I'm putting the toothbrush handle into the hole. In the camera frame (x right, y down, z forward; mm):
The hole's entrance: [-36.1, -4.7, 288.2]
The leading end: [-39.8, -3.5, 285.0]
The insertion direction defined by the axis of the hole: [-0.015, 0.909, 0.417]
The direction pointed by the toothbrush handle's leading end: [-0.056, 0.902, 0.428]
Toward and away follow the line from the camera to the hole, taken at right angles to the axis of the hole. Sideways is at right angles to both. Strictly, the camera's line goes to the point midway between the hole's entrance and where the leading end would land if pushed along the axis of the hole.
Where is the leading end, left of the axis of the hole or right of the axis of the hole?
Left
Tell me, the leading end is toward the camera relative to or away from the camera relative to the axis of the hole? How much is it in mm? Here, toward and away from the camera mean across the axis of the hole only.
Toward, 2.9 mm
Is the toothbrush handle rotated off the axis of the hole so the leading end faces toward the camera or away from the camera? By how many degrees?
Away, 1 deg
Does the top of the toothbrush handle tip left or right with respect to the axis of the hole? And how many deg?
Right, 2 deg
